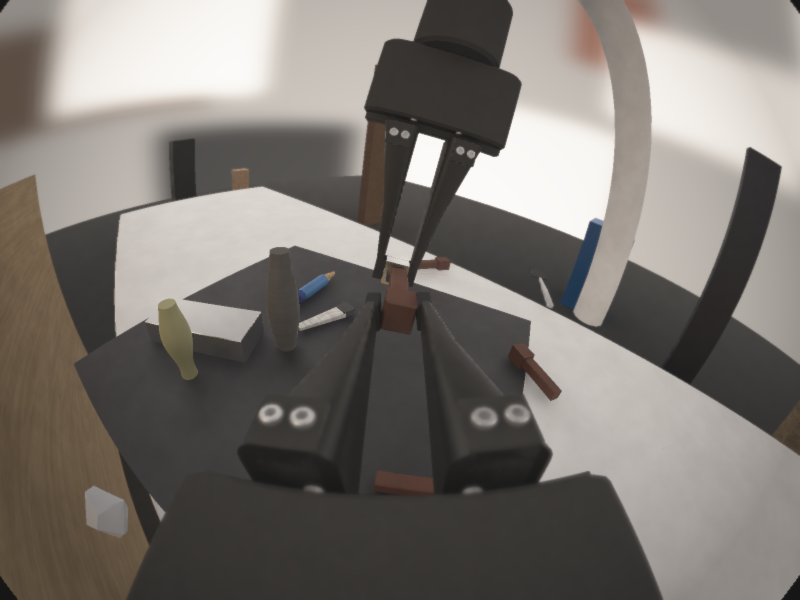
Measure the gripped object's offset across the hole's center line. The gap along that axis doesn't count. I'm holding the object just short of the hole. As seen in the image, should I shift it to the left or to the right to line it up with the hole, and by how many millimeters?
To the left, 2.1 mm
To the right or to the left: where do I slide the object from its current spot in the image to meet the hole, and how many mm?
To the left, 2.1 mm
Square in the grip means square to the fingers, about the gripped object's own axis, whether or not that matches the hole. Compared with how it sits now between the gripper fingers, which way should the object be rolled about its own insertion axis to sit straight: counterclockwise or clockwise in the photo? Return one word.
counterclockwise
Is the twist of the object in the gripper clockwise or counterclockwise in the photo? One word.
clockwise
